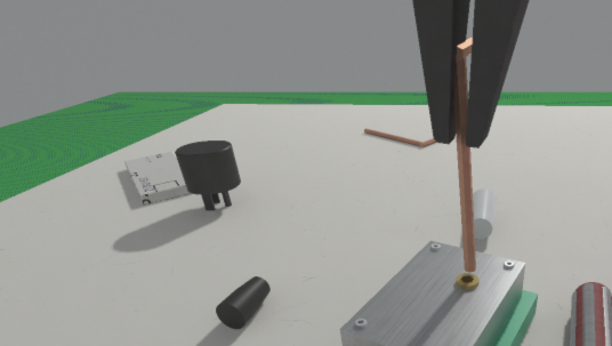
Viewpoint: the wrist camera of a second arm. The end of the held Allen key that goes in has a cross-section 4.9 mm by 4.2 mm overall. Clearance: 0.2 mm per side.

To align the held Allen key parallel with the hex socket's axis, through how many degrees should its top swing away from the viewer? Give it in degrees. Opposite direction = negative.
-1
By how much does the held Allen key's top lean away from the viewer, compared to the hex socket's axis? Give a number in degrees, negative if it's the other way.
1
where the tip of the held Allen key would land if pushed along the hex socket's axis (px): (470,273)
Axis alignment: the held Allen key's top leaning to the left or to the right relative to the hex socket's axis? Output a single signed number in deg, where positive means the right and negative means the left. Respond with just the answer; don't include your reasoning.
-5
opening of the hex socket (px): (467,279)
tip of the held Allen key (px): (470,269)
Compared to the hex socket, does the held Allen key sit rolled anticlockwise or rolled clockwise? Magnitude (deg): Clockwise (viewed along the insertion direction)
Hard to tell from this view: probably between 24° clockwise and 15° anticlockwise. A closer look or another angle would help.
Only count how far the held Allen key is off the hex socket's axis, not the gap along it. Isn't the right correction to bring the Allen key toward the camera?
Yes
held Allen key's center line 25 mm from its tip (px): (467,213)
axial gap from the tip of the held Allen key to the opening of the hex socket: 1.8 mm
